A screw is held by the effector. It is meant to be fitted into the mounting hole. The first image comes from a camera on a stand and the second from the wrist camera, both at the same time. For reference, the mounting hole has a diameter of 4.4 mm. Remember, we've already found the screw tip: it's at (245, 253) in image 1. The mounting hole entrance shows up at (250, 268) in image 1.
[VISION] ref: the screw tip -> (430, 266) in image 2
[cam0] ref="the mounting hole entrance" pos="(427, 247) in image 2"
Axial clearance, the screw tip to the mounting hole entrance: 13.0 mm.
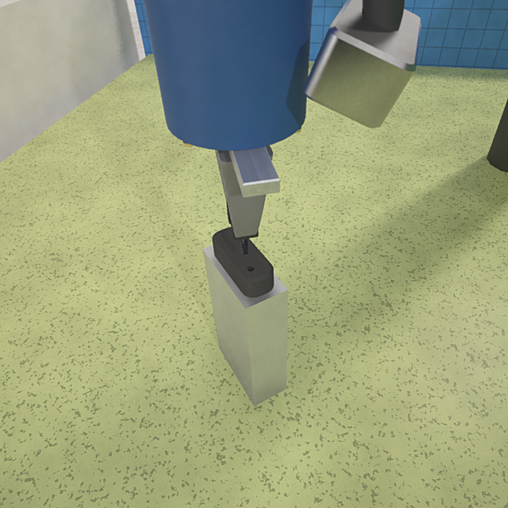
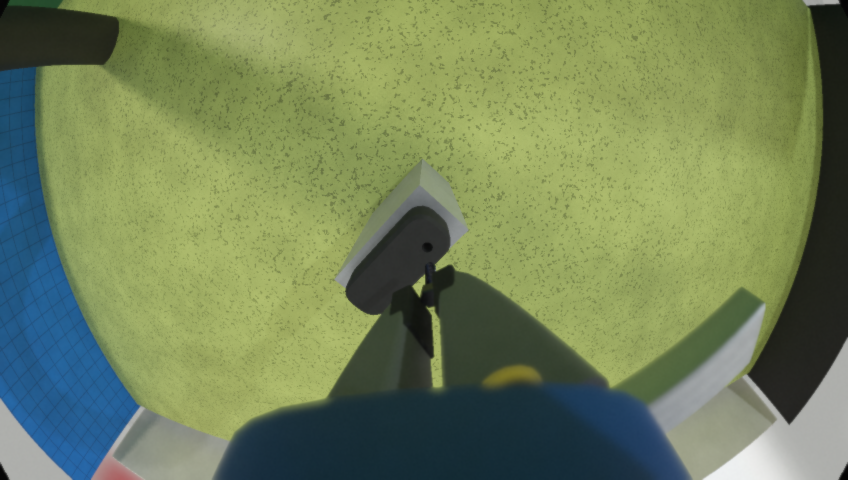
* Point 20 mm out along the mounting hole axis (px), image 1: (248, 243)
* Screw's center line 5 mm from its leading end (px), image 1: (244, 246)
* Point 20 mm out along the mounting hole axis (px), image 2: (427, 270)
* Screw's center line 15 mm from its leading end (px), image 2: (431, 287)
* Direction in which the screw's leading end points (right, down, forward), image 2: [0.00, -0.36, 0.93]
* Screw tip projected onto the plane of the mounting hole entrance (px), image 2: (429, 252)
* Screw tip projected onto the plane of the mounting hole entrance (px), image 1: (246, 269)
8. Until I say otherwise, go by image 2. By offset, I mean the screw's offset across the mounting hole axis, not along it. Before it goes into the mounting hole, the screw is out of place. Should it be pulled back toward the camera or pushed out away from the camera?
Pulled back
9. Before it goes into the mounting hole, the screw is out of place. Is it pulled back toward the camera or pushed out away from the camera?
Pushed out
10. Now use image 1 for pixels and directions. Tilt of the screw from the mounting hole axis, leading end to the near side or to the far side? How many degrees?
0.0 degrees
